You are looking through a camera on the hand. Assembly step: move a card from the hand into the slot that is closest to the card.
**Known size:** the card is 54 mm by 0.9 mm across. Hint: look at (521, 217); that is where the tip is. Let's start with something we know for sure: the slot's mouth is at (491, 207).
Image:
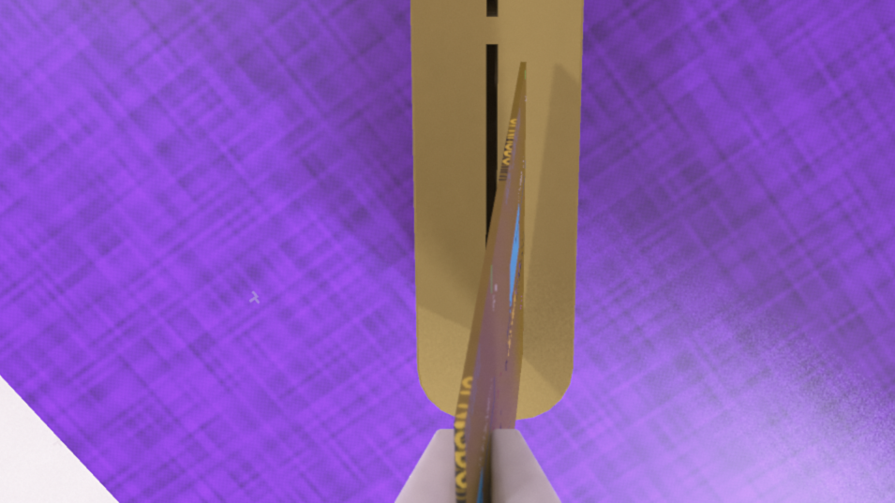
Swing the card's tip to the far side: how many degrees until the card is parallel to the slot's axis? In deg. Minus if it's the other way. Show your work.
If it were straight, the card would be seen about 16° from end-on
It's seen about 28° from end-on
Its tail end leans 28 - 16 = 12° to the far side, so its tip points to the near side
Answer: +12

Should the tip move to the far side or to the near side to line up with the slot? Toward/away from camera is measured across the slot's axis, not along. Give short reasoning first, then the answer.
Tip at (521, 217), slot at (491, 207)
Gap along the axis ≈ 6.0 mm
Pushed straight in, it lands at (520, 208)
Its miss has a component of 3.6 px to the far side
Scale that way ≈ 5.68 px/mm
Offset = 3.6 / 5.68 = 0.6 mm
Answer: Near side

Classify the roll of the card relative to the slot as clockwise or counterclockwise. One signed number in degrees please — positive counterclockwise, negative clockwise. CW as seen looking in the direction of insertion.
0

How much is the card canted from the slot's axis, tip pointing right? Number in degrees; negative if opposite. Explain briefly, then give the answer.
Tip at (521, 217)
50 mm back along its center line: (496, 409)
If it were straight, that would be at (538, 331)
The difference has a component of 49.6 px left
At about 8.28 px/mm, that's 49.6 / 8.28 = 6.0 mm
Its tail end leans asin(6.0 / 50) = 7° that way, so its tip points right
Answer: +7
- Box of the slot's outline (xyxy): [485, 46, 498, 354]
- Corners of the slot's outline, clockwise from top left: (486, 46), (498, 46), (496, 354), (485, 354)
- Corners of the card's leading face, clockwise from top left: (520, 69), (526, 69), (523, 345), (517, 345)
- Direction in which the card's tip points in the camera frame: [0.10, -0.48, 0.87]
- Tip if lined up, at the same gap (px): (491, 216)
